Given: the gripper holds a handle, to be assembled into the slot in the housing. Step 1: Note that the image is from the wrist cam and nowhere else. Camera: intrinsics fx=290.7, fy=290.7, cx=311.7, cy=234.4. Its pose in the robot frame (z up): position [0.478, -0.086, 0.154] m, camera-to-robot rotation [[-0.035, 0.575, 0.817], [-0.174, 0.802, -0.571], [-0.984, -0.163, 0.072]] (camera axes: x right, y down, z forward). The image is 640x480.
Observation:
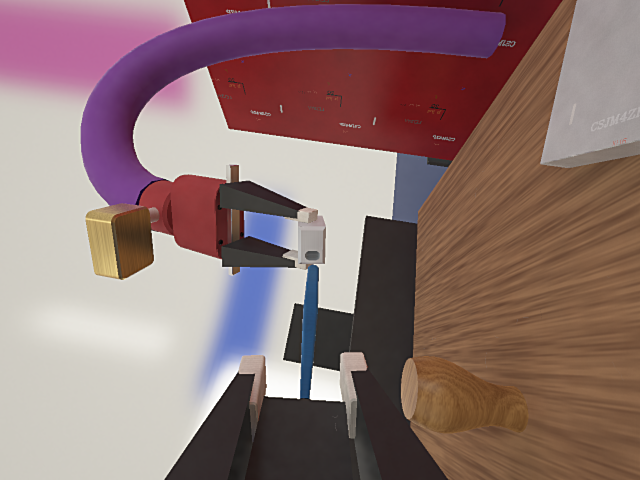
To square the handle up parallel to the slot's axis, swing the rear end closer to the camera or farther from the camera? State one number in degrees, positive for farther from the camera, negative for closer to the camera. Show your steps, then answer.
Leading end at [313, 266]
50 mm back along its center line: [311, 299]
If it were straight, that would be at [317, 297]
The difference has a component of 1.1 px farther from the camera
At about 1.48 px/mm, that's 1.1 / 1.48 = 0.7 mm
Its rear end leans asin(0.7 / 50) = 1° that way, so its leading end points closer to the camera
=> -1

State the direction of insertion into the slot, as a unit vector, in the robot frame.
[0.63, -0.76, 0.15]

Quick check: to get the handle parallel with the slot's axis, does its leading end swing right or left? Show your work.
Leading end at [313, 266]
50 mm back along its center line: [311, 299]
If it were straight, that would be at [317, 297]
The difference has a component of 5.9 px left
At about 1.65 px/mm, that's 5.9 / 1.65 = 3.6 mm
Its rear end leans asin(3.6 / 50) = 4° that way, so its leading end points right
=> Left

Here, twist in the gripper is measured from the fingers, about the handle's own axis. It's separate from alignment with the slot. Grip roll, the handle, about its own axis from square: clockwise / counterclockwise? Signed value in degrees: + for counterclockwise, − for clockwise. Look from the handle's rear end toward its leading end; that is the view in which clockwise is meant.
-3

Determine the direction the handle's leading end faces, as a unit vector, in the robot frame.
[0.61, -0.79, 0.09]

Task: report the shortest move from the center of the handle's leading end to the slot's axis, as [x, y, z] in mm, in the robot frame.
[-3.6, -2.7, 0.9]

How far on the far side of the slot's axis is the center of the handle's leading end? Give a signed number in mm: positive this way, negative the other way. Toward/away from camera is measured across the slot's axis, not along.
4.6

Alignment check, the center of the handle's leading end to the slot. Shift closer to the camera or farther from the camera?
Closer

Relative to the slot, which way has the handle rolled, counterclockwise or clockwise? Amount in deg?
2 deg clockwise
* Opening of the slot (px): [312, 255]
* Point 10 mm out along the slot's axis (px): [313, 260]
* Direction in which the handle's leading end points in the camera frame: [0.03, -0.30, 0.95]
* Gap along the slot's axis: 11.4 mm
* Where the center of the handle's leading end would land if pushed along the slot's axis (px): [312, 260]
